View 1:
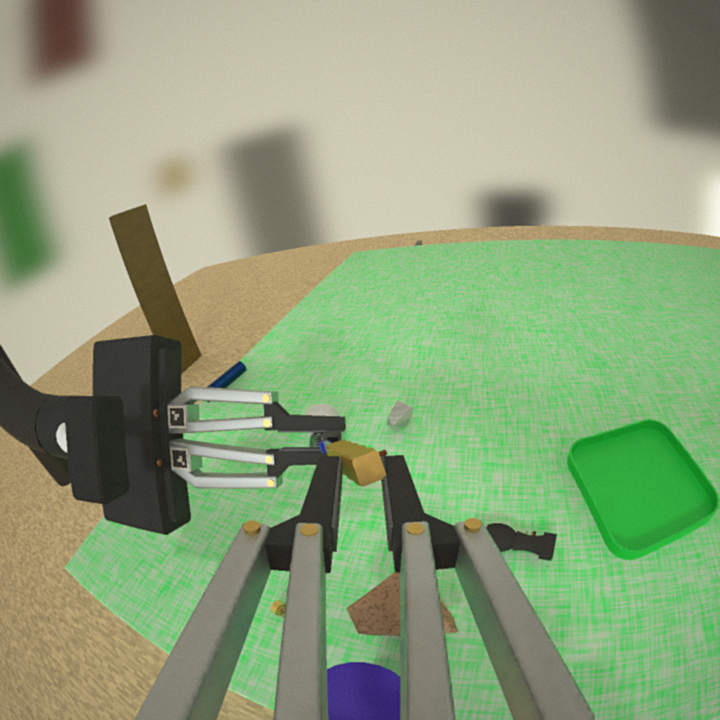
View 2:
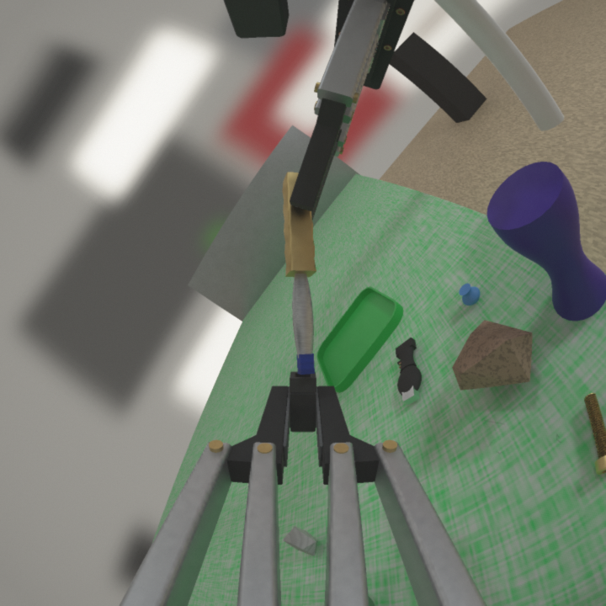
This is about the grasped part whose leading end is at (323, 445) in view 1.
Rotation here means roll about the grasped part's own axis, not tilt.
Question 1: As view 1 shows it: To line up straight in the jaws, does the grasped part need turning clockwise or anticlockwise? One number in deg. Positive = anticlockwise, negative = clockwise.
-18
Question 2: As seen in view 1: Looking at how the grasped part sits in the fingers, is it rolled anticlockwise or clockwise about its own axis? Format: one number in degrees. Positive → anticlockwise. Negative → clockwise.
18
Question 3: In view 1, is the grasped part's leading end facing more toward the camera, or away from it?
Away
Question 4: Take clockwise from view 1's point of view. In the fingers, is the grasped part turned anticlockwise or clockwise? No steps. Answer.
Anticlockwise
